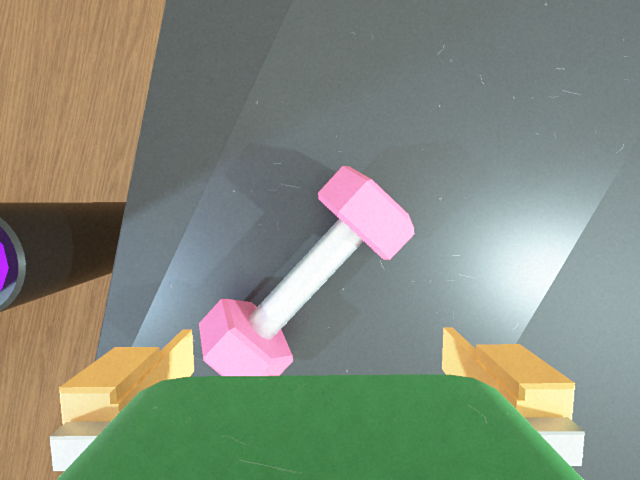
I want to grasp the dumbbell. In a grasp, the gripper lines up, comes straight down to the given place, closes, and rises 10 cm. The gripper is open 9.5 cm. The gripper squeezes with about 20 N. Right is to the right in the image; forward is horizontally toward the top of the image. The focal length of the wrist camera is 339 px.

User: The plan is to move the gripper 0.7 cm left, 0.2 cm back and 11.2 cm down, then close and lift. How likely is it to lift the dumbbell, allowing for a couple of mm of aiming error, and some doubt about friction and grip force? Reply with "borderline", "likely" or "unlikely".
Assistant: unlikely

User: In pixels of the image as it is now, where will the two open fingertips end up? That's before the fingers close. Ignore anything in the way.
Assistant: (240, 283) and (374, 282)
